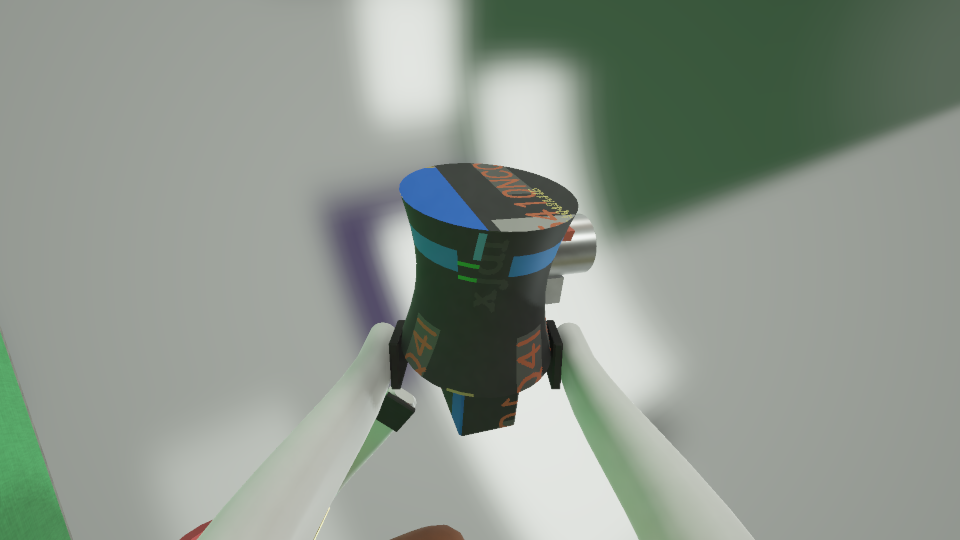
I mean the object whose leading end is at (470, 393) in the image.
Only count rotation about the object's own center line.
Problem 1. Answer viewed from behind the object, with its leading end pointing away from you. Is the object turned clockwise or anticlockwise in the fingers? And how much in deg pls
19° anticlockwise
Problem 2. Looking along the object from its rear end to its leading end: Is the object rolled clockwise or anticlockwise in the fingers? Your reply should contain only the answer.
anticlockwise
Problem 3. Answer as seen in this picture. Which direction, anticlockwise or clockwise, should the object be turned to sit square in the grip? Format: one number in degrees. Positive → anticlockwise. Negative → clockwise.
-19
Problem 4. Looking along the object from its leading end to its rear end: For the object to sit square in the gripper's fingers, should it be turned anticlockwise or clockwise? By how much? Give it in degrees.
19° anticlockwise
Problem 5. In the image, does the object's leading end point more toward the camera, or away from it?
away
